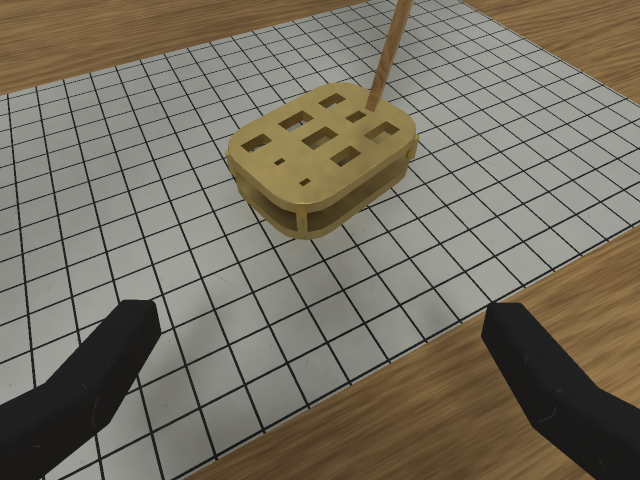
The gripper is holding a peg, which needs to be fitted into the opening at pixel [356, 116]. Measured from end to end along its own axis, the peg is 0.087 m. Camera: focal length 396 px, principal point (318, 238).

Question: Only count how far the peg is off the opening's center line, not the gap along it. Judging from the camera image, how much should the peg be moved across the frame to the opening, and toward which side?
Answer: 8 mm toward the left
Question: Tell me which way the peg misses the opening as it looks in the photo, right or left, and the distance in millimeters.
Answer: Right, 8 millimeters
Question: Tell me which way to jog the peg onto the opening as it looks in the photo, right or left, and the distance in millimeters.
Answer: Left, 8 millimeters
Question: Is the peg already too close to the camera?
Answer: Yes
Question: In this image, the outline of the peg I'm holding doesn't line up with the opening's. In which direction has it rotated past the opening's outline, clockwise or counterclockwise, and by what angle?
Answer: Counterclockwise, 25°.
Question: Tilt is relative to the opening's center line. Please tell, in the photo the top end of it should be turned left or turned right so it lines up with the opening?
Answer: left
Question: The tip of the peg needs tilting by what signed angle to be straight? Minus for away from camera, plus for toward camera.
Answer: +3°
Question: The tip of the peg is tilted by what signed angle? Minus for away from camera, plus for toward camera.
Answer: -3°
